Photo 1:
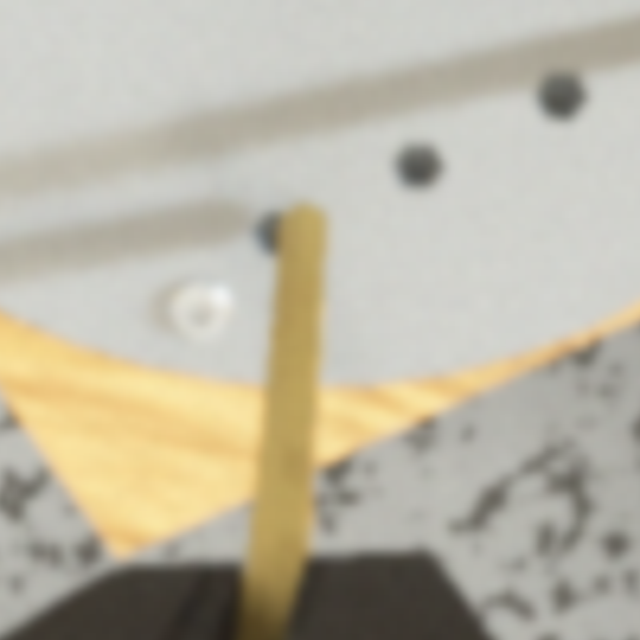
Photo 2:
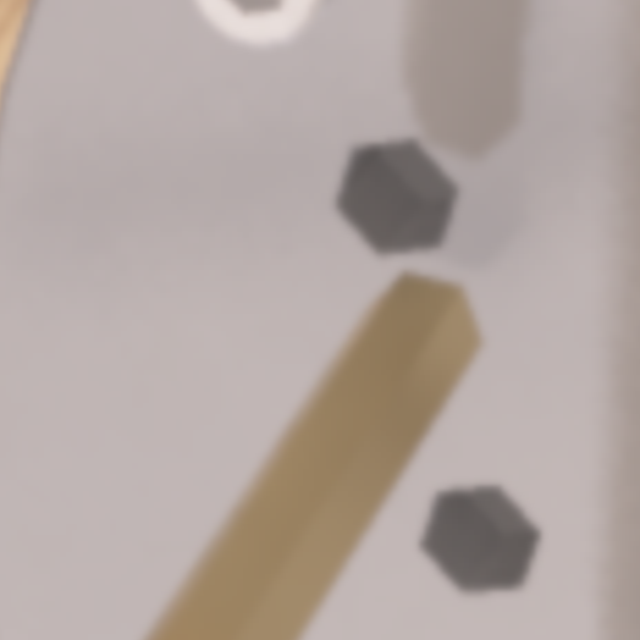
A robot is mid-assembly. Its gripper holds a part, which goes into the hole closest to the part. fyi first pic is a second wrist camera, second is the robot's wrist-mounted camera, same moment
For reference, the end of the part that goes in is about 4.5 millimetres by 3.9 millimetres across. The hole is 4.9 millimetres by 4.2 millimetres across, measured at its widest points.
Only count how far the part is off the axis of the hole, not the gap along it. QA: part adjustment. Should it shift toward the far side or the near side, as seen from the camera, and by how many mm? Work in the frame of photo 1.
Far side, 3.1 mm
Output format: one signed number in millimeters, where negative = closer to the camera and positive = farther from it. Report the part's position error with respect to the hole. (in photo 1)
-3.1
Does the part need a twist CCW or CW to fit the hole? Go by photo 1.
It needs a 24° twist CCW.
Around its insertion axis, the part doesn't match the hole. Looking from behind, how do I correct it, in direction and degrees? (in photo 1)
Counter-clockwise by 24°
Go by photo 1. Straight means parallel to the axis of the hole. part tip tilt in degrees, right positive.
2
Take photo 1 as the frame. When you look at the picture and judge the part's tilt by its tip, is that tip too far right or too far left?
The tip is too far right.
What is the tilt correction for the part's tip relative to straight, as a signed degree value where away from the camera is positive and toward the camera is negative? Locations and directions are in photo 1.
-3°
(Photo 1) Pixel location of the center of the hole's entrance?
x=278, y=234
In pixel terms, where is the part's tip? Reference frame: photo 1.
x=305, y=223
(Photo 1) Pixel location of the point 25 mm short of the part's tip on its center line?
x=295, y=353
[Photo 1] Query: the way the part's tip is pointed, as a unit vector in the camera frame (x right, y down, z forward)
[0.00, -0.51, 0.86]
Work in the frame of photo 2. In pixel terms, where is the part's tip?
x=425, y=324
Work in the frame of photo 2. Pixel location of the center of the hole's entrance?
x=396, y=197
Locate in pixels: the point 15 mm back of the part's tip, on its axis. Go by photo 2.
x=316, y=493
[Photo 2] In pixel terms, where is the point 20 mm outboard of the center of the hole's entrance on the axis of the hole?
x=215, y=419
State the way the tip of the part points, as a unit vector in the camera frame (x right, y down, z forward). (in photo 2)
[0.32, -0.51, 0.80]
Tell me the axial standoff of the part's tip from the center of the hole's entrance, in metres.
0.0039
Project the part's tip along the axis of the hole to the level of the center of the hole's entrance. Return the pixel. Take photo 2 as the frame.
x=457, y=282
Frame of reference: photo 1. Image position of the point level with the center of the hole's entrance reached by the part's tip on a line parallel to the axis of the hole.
x=305, y=203
